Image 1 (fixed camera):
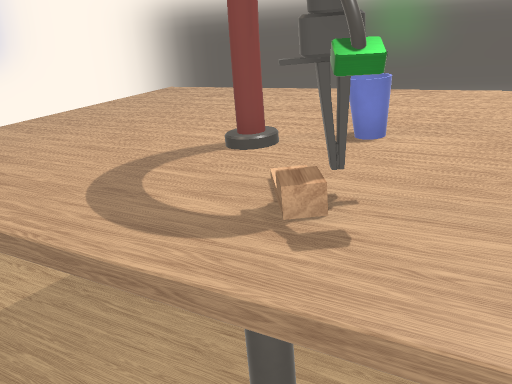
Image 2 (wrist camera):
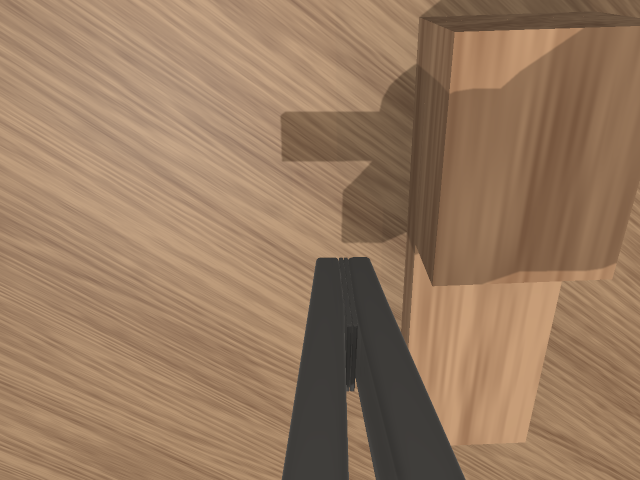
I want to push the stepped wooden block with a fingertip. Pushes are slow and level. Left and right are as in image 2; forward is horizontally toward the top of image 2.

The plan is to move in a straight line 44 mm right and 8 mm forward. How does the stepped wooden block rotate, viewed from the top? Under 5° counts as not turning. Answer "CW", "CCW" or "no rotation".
no rotation

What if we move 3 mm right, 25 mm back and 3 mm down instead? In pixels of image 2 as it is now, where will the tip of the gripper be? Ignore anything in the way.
[351, 353]

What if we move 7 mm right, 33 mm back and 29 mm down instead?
[354, 321]

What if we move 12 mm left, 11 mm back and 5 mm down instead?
[300, 310]

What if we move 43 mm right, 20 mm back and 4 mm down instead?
[484, 334]

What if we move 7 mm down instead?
[340, 274]

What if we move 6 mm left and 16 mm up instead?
[320, 324]

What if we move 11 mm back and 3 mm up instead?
[342, 326]

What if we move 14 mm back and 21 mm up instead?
[346, 378]
